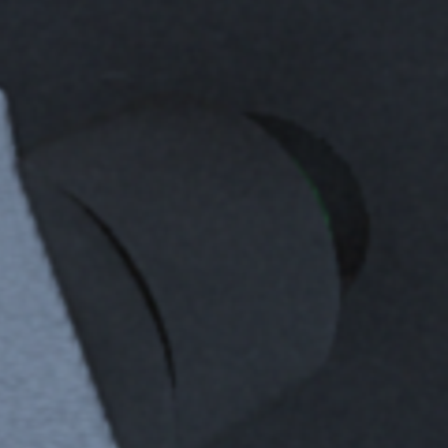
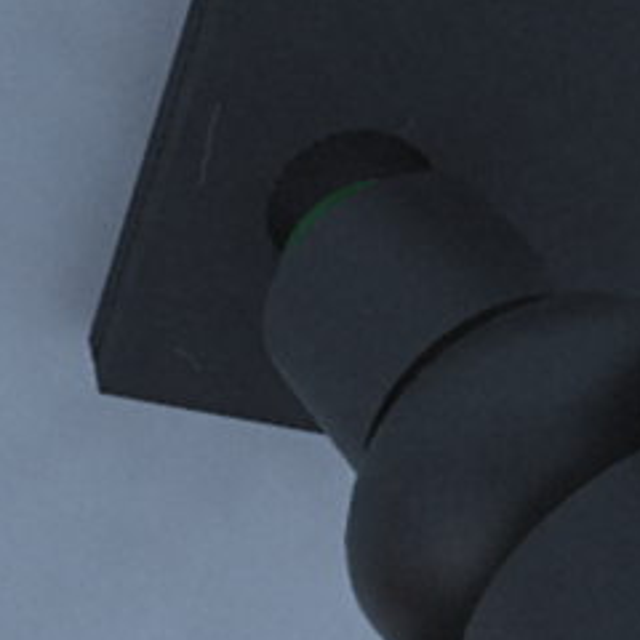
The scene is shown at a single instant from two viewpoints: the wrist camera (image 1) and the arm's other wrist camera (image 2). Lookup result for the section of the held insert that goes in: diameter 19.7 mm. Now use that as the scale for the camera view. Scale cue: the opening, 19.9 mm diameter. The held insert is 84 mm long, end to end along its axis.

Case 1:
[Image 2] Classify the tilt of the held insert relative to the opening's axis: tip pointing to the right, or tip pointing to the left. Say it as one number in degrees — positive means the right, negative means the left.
-10
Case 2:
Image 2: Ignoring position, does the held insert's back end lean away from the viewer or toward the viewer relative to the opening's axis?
Away
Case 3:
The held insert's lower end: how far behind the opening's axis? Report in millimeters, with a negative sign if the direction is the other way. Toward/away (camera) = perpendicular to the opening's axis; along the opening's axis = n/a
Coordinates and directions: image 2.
0
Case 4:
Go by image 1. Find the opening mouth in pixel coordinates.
[258, 220]
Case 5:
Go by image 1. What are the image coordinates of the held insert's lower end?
[244, 233]
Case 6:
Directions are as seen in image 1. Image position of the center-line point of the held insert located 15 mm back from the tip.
[134, 290]
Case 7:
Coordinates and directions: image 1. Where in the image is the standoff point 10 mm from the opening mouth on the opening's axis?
[222, 266]
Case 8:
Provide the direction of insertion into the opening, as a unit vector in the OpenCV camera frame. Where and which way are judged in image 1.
[0.42, -0.50, 0.76]
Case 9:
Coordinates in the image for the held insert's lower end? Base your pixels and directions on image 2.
[357, 253]
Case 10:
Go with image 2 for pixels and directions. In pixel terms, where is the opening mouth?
[357, 216]
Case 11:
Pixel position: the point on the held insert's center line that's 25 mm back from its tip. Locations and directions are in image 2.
[477, 396]
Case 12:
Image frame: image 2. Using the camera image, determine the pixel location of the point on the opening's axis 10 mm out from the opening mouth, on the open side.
[378, 258]
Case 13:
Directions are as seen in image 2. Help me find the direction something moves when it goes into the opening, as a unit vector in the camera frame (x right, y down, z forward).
[-0.35, -0.60, 0.72]
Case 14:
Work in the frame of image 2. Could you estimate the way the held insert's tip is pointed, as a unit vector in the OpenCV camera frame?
[-0.57, -0.67, 0.48]
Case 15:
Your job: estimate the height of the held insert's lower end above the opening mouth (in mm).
6 mm
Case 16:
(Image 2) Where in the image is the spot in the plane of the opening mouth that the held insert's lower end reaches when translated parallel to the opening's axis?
[344, 226]
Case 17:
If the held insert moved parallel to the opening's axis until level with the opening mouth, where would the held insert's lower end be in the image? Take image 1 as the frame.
[267, 204]
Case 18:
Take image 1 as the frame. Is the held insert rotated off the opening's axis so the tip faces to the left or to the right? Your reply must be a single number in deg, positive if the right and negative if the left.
18
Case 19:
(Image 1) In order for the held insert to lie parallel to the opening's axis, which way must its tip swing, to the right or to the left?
Left
